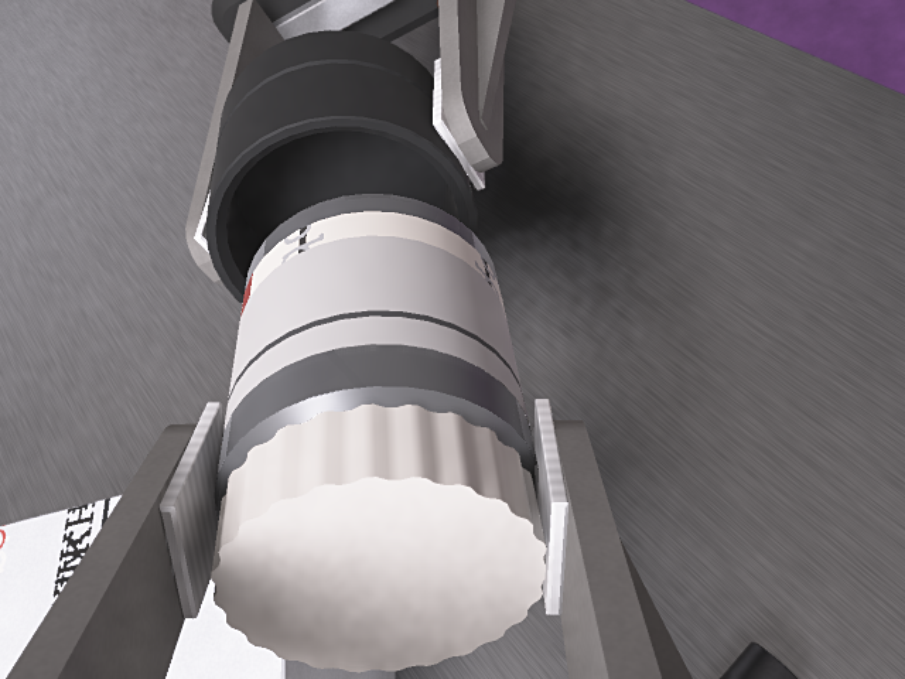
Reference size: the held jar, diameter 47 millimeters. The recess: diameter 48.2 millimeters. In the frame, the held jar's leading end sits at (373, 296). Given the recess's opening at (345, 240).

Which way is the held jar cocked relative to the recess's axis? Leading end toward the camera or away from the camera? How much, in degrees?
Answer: away, 1°

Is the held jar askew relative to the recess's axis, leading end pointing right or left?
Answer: right

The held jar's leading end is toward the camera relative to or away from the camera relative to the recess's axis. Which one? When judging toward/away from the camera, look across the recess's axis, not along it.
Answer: toward

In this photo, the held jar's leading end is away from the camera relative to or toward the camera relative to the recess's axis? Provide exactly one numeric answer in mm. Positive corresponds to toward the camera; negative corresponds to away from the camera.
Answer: 1.7
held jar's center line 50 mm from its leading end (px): (380, 507)
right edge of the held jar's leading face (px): (486, 290)
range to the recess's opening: 18.1 cm
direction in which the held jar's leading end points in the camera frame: [-0.09, -0.65, 0.75]
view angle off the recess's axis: 35°
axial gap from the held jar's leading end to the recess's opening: 21.1 mm
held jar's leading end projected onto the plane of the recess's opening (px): (367, 232)
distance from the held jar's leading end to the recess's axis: 4.9 mm
